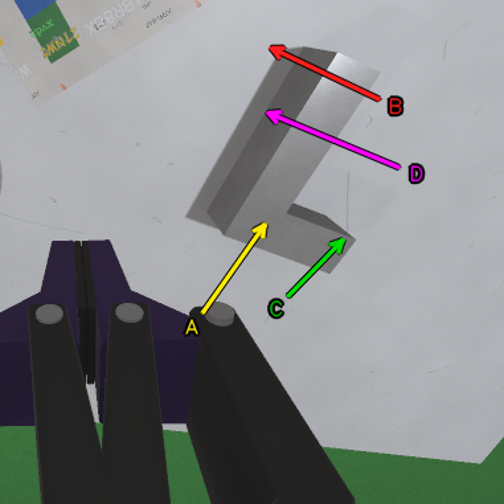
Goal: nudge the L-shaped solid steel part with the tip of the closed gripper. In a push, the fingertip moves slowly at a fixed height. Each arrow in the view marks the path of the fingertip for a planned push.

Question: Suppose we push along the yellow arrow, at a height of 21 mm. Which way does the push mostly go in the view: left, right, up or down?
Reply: up

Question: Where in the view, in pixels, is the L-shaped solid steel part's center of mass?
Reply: (286, 177)

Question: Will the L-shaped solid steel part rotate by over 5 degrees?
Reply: No
